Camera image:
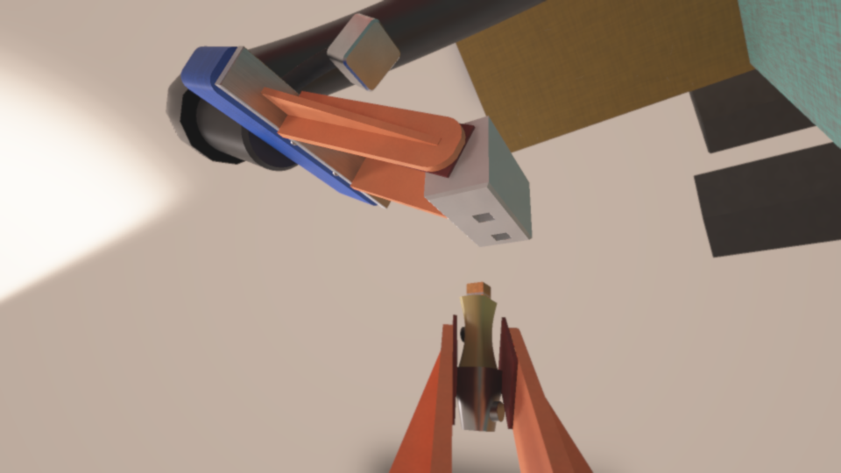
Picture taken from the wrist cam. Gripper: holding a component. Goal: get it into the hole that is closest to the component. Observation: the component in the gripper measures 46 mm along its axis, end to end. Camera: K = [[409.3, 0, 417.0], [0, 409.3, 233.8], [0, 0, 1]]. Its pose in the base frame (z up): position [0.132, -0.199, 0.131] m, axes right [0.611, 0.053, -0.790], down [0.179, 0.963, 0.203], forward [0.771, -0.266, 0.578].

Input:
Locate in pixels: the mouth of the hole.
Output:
x=483, y=217

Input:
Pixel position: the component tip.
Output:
x=478, y=284

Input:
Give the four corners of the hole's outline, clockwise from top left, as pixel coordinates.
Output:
x=472, y=215, x=488, y=212, x=495, y=220, x=478, y=222

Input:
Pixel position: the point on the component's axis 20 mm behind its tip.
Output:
x=478, y=343

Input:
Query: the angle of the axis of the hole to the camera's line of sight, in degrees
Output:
64

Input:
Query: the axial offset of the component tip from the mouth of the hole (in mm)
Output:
28

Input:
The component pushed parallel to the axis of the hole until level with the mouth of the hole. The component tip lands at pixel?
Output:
x=479, y=213

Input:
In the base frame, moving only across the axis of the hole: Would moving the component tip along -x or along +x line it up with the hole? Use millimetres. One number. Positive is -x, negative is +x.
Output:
-4

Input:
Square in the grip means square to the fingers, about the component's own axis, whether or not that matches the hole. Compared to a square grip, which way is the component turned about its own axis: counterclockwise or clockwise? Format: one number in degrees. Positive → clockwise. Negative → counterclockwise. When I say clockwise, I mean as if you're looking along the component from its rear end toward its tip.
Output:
-31

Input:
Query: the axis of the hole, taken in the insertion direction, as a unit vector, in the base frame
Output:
[0.18, -0.98, 0.00]

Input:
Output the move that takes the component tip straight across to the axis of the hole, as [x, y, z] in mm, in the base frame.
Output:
[4.4, 0.8, 0.5]

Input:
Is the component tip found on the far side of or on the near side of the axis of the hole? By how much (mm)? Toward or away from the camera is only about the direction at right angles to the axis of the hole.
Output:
4 mm to the near side

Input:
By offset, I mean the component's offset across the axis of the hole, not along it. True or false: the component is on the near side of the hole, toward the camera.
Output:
True
